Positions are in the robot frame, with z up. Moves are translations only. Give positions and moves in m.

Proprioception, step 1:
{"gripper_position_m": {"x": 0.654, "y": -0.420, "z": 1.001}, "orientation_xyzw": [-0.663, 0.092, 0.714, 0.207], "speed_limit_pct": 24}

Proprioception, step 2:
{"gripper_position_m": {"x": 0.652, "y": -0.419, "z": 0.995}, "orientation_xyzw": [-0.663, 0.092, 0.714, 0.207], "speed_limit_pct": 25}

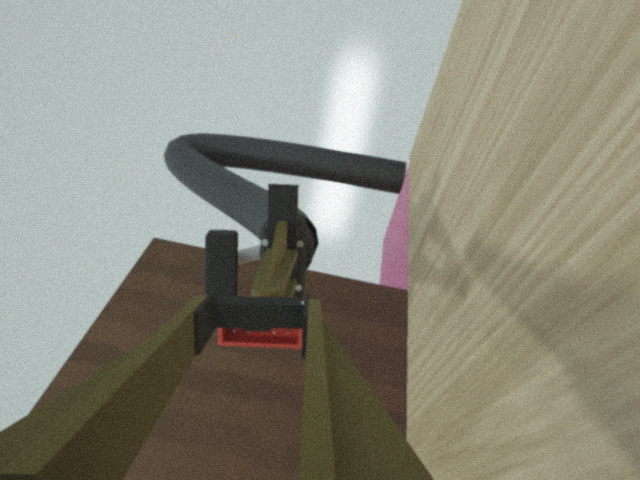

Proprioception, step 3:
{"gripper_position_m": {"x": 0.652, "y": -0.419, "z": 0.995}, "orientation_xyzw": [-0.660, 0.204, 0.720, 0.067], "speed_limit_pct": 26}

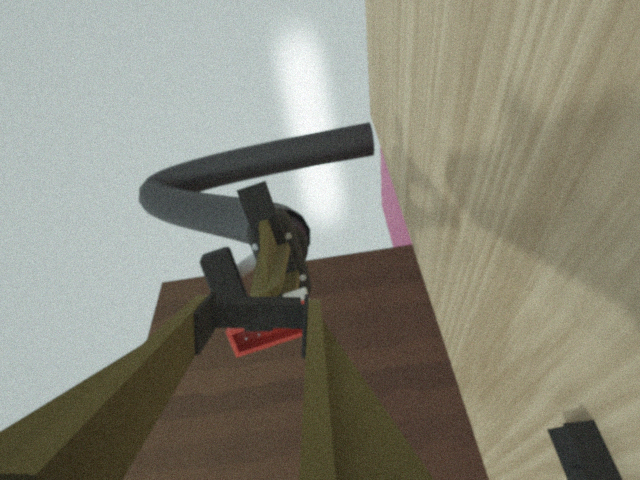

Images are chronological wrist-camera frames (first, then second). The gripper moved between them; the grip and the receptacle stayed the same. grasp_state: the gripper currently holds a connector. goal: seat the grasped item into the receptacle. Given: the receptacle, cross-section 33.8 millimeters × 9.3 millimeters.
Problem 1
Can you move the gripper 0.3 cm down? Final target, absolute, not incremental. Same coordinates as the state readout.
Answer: {"x": 0.652, "y": -0.419, "z": 0.992}
